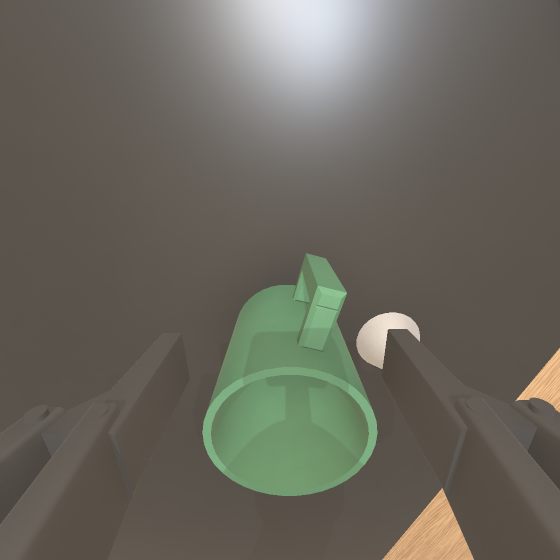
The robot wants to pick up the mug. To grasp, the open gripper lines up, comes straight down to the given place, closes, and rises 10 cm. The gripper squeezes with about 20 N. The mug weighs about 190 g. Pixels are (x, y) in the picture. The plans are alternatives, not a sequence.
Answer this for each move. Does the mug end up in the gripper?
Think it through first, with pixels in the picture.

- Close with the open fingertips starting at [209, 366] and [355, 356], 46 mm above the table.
Way in: clear.
The fingers overlap it by 40 mm from their tips.
Width at the pads: 71 mm
Once gripped, the pads press on it head-on.
Weight: about 190 g
Center of mass: [290, 355], 4 mm horizontally from the middle of where it's gripped
The pads can hold that.
Answer: Yes.

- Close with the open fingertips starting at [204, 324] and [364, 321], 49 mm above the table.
Way in: clear.
The fingers overlap it by 37 mm from their tips.
Width at the pads: 55 mm
Once gripped, the pads press on it head-on.
Weight: about 190 g
Center of mass: [290, 355], 26 mm horizontally from the middle of where it's gripped
The pads can hold that.
Answer: Yes.

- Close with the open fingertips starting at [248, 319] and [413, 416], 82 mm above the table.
Way in: clear.
The fingers overlap it by 3 mm from their tips.
They meet a corner or a slope.
That's too steep for friction to hold.
Answer: No.

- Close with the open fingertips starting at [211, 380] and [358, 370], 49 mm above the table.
Way in: clear.
The fingers overlap it by 37 mm from their tips.
Width at the pads: 71 mm
Once gripped, the pads press on it head-on.
Weight: about 190 g
Center of mass: [290, 355], 5 mm horizontally from the middle of where it's gripped
The pads can hold that.
Answer: Yes.

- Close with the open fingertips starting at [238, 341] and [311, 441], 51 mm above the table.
Way in: a finger hits the mug at [249, 380].
Answer: No.

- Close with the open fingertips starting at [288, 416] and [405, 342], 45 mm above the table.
Way in: a finger hits the mug at [268, 488].
Answer: No.
